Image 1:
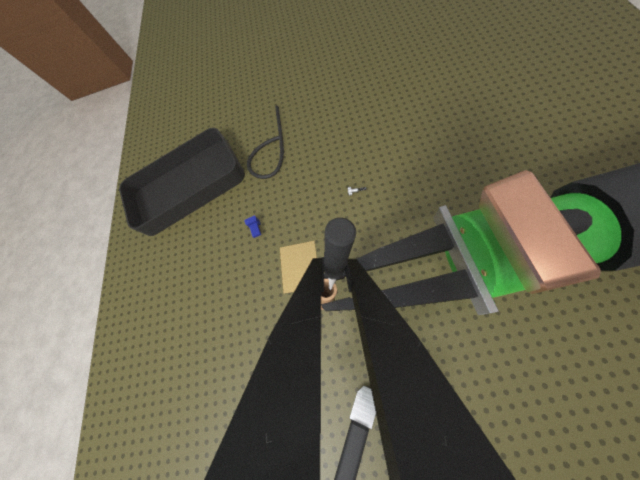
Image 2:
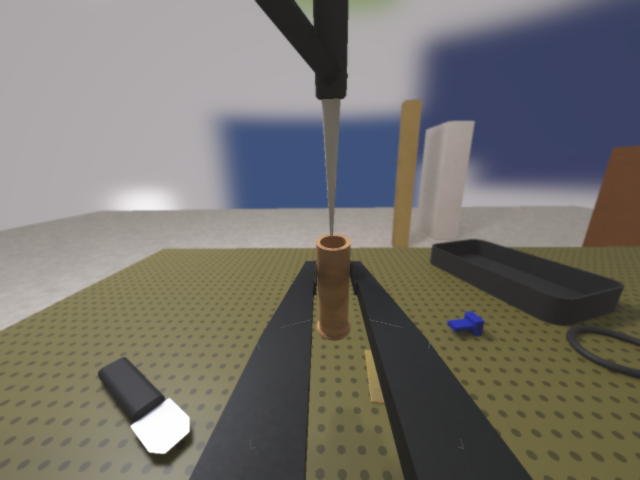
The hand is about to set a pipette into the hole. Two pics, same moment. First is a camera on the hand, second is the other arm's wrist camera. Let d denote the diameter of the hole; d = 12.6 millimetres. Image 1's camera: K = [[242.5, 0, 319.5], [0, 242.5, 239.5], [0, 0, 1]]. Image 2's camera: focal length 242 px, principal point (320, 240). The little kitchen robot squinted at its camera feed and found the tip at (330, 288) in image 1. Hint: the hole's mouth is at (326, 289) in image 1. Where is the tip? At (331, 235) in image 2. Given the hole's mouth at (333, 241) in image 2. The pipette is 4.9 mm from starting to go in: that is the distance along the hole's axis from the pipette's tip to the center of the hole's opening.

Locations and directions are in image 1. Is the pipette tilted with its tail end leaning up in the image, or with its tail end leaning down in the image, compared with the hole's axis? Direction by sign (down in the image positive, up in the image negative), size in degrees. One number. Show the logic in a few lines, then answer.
Tip at (330, 288)
50 mm back along its center line: (333, 271)
If it were straight, that would be at (334, 272)
The difference has a component of 0.3 px up in the image
At about 1.76 px/mm, that's 0.3 / 1.76 = 0.2 mm
Its tail end leans asin(0.2 / 50) = 0° that way
Final answer: 0

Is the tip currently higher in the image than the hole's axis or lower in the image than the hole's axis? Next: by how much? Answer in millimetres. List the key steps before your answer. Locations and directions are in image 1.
Tip at (330, 288), hole at (326, 289)
Gap along the axis ≈ 4.9 mm
Pushed straight in, it lands at (330, 289)
Its miss has a component of 0.1 px down in the image
Scale that way ≈ 1.31 px/mm
Offset = 0.1 / 1.31 = 0.1 mm
Final answer: Lower, 0.1 mm
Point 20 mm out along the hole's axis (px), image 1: (326, 284)
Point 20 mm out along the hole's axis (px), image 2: (332, 201)
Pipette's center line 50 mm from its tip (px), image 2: (331, 111)
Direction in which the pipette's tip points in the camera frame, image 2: [0.03, 0.89, 0.46]
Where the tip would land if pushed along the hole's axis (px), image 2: (331, 245)

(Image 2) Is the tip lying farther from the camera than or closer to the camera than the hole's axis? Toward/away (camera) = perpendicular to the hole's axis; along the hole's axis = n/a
Closer
